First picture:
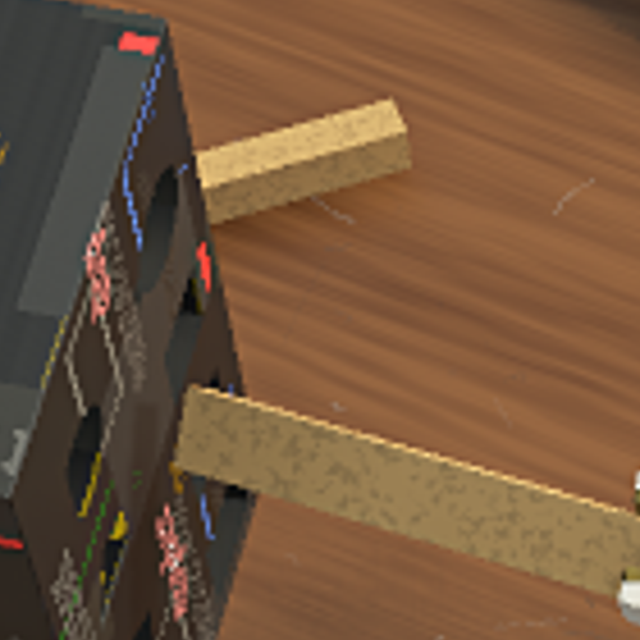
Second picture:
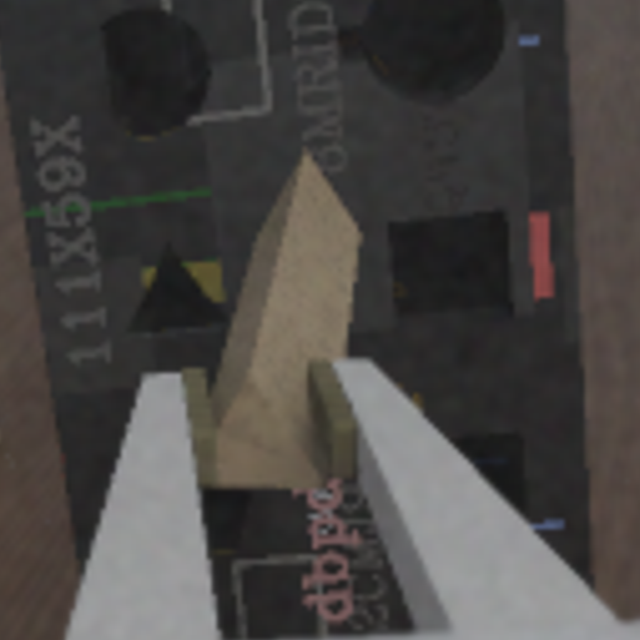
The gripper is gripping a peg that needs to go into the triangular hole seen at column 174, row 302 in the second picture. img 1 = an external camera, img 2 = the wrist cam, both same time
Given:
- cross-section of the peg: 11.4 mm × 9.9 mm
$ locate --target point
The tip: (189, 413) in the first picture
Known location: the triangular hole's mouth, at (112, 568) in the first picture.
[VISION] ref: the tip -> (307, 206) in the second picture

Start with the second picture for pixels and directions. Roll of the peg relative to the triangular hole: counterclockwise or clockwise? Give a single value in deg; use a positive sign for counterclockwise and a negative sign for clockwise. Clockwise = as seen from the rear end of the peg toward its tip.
-4

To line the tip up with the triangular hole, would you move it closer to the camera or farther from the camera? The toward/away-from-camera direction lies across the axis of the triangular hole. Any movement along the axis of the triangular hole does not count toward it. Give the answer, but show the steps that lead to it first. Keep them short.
The second picture: tip at (307, 206), triangular hole at (174, 302)
The first picture: tip at (189, 413), triangular hole at (112, 568)
Let g be the gap along the axis, d the offset away from the second picture's camera, and s the offset to the right in the second picture
s ≈ 14.7 mm
In the second picture it looks -12.8 mm out along the axis: 0.29 g + 0.95 d - 0.11 s = -12.8
In the first picture it looks 5.3 mm out along the axis: 0.97 g + 0.19 d + 0.12 s = 5.3
Solving: g = 6.3 mm, d = -13.7 mm
=> Farther

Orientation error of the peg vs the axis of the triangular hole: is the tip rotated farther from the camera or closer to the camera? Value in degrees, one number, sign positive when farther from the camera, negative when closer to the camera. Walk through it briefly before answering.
If it were straight, the peg would be seen about 14° from end-on
It's seen about 17° from end-on
Its rear end leans 17 - 14 = 3° farther from the camera, so its tip points closer to the camera
=> -3

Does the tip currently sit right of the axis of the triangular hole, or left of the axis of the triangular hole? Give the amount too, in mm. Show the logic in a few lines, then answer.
Tip at (307, 206), triangular hole at (174, 302)
Gap along the axis ≈ 6.3 mm
Pushed straight in, it lands at (306, 193)
Its miss has a component of 126.6 px right
Scale that way ≈ 8.61 px/mm
Offset = 126.6 / 8.61 = 14.7 mm
=> Right, 14.7 mm
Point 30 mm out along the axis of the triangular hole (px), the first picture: (353, 613)
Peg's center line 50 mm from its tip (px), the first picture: (584, 529)
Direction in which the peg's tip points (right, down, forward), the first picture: [-0.96, -0.26, 0.11]
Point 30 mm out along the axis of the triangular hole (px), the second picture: (161, 386)
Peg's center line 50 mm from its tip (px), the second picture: (270, 375)
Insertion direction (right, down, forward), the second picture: [0.15, -0.36, 0.92]
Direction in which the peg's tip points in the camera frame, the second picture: [0.23, -0.41, 0.88]
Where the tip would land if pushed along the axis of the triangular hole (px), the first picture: (139, 404)
